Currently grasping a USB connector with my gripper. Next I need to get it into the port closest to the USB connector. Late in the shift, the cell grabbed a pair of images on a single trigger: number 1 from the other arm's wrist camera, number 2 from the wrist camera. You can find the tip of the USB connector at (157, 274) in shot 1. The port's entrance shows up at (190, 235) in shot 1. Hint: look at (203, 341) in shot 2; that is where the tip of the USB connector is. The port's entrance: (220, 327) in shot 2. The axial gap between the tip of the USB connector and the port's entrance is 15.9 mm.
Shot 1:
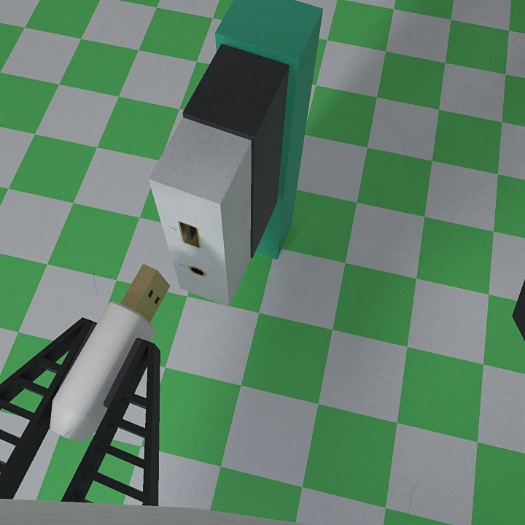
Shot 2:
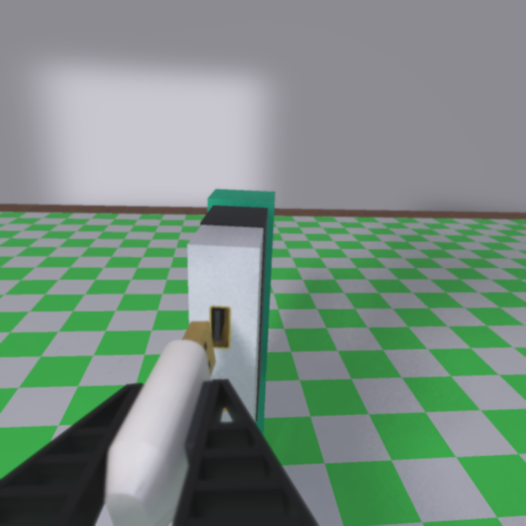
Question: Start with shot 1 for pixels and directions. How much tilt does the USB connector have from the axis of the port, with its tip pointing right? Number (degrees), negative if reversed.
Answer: 2.3
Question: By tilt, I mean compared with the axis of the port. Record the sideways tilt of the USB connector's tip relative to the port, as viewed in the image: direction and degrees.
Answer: Right, 2.3°
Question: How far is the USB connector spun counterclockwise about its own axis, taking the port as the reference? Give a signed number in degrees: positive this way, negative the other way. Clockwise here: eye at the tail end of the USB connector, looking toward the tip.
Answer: 7.4
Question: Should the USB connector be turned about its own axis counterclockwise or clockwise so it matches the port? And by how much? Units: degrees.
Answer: 7.4 deg clockwise
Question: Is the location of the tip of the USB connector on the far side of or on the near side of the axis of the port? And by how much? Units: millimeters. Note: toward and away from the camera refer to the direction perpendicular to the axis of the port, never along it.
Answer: 4.0 mm to the near side
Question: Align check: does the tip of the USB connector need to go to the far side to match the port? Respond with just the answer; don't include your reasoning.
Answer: yes
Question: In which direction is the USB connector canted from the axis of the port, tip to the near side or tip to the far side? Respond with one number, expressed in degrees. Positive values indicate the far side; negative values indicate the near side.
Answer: -6.4
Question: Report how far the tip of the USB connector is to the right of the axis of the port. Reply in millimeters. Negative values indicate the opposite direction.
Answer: -3.1
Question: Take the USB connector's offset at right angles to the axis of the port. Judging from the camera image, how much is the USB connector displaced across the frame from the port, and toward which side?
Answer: 3.1 mm toward the left
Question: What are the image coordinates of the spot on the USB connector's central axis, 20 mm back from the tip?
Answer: (118, 343)
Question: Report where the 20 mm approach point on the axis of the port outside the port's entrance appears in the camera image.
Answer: (159, 297)
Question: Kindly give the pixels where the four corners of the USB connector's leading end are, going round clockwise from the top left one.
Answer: (142, 263), (157, 269), (170, 285), (156, 279)
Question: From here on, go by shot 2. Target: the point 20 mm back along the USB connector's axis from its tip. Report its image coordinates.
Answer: (179, 400)
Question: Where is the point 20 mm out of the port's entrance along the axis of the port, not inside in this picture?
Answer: (208, 368)
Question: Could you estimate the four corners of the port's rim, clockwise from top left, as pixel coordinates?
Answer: (211, 307), (229, 308), (228, 347), (211, 346)
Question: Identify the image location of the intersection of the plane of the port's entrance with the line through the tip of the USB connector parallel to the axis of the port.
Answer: (213, 312)
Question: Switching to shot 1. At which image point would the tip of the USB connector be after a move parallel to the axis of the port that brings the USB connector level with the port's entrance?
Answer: (182, 225)
